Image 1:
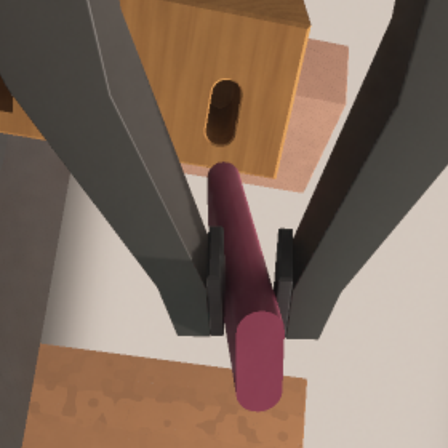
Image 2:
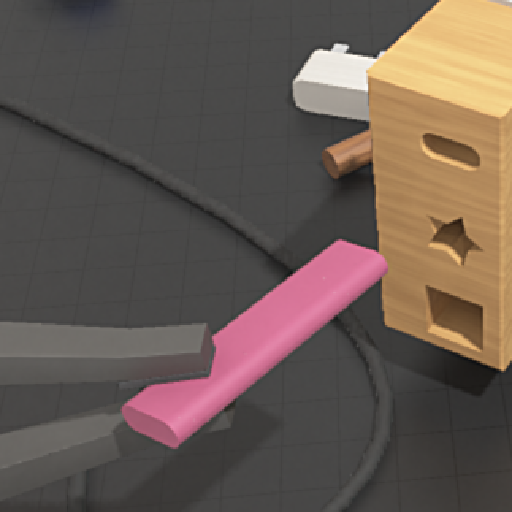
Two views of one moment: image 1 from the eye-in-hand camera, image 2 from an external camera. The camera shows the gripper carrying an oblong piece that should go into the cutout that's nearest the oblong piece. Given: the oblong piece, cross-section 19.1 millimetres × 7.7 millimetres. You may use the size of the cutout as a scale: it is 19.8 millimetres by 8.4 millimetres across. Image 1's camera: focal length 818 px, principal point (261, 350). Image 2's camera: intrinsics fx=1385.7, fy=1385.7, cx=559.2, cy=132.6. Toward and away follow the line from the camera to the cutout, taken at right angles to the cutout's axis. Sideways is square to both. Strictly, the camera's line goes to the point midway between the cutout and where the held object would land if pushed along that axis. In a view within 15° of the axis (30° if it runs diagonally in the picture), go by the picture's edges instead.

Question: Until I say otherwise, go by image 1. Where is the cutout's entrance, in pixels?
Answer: (223, 113)

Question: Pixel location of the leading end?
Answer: (223, 200)

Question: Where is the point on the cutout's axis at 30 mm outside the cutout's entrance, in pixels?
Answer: (223, 156)

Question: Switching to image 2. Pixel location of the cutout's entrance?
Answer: (450, 151)

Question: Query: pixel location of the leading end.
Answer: (361, 257)

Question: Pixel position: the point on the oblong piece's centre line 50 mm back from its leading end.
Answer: (229, 362)

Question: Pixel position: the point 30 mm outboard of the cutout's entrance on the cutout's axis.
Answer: (397, 209)

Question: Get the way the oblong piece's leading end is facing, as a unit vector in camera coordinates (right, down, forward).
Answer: [0.55, -0.45, 0.70]

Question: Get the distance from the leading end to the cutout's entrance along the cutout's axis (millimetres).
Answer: 51.9 mm

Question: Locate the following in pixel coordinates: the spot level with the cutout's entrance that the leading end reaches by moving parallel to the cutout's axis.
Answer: (455, 153)

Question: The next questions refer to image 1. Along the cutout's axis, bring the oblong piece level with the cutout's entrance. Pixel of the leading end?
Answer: (222, 119)

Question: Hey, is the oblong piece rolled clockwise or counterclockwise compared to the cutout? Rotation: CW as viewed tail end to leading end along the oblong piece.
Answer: counterclockwise

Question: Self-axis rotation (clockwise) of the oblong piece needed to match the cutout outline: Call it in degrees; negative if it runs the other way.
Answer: 10

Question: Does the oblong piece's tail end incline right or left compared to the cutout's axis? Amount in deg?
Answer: right, 4°

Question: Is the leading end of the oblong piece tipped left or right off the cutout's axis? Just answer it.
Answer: left

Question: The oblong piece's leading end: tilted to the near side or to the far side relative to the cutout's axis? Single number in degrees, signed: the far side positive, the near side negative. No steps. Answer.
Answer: 7

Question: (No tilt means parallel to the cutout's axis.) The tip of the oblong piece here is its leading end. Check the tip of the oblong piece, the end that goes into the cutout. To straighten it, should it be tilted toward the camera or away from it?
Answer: Toward the camera

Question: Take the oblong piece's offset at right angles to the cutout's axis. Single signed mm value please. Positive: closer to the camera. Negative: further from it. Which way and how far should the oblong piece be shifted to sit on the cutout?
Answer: 1.7

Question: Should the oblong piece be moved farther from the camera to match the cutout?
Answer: No
